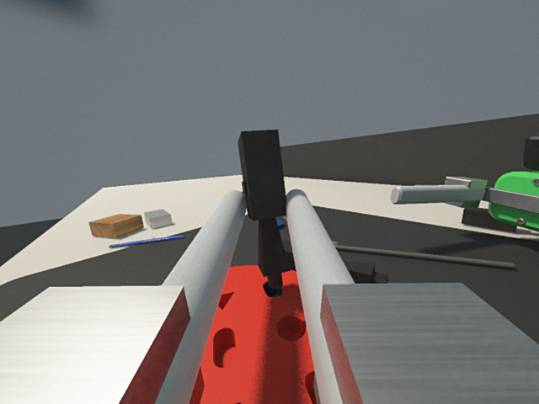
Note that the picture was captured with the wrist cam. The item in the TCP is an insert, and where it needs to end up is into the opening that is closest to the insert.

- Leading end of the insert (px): (275, 283)
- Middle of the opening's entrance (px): (272, 288)
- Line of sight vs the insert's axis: 63.9°
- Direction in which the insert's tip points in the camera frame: [0.13, 0.99, 0.07]
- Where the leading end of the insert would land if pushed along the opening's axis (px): (275, 293)
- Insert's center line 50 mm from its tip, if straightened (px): (270, 182)
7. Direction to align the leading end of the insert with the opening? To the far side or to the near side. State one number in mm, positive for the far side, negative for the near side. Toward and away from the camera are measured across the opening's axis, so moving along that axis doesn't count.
3.9
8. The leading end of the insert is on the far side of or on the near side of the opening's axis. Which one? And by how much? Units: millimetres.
Near side, 3.9 mm
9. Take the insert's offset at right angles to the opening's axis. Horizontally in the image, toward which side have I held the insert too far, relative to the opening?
The right.
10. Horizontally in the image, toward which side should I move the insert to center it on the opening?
The left.
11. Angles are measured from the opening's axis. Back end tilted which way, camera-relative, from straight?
Away from the camera.
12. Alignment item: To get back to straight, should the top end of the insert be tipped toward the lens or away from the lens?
The top end should be tipped 8.5° toward the lens.
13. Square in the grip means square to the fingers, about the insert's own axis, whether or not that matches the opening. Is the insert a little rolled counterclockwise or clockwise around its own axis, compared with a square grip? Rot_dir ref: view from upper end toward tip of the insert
Counterclockwise
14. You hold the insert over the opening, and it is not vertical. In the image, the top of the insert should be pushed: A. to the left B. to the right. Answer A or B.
B
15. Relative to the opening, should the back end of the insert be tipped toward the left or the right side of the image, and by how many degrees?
Toward the right side, 4.4 degrees
